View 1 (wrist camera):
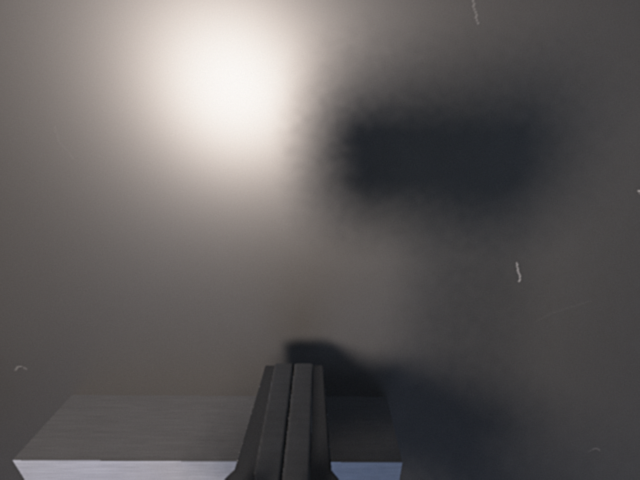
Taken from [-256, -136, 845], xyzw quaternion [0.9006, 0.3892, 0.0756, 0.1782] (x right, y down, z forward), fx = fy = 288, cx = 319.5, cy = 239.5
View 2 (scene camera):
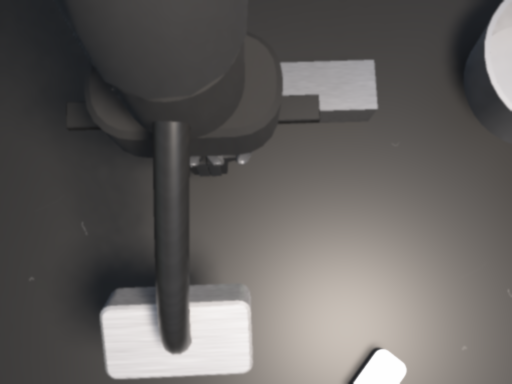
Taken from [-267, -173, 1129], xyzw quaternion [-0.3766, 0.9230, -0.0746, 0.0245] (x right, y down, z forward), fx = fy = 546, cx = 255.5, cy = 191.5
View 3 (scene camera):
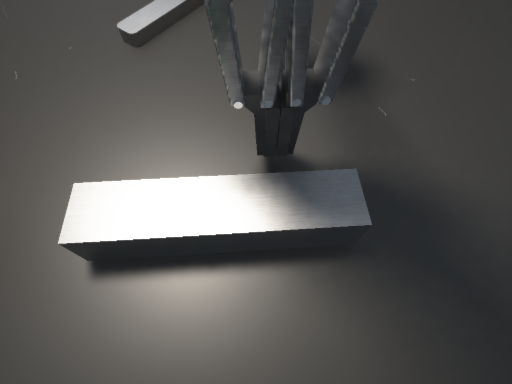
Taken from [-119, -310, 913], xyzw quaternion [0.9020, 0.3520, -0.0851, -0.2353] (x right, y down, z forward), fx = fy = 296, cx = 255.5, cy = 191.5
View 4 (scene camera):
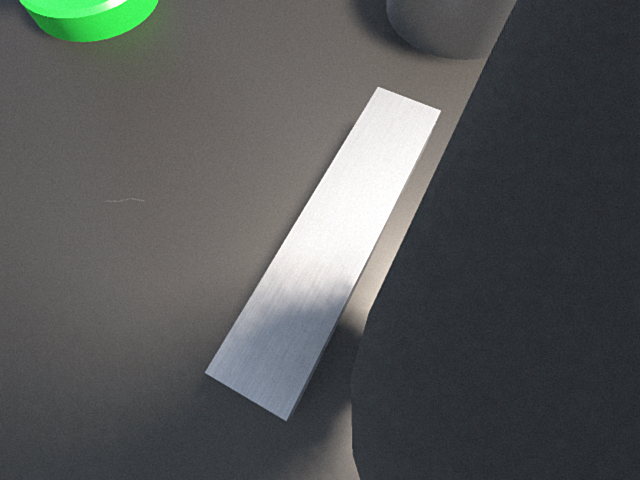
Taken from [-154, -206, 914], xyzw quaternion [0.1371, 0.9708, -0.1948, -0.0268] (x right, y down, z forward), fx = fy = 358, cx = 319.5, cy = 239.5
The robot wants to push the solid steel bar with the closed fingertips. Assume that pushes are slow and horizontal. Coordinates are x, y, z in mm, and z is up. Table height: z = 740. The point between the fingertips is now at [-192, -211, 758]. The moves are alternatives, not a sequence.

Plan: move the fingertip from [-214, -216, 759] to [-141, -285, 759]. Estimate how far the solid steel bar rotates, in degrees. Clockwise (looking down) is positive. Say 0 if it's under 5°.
43

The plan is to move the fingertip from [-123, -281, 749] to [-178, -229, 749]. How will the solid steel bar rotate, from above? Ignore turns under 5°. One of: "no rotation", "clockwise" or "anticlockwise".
anticlockwise

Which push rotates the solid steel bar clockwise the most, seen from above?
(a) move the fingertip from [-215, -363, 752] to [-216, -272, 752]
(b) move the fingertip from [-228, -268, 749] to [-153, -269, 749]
(a)
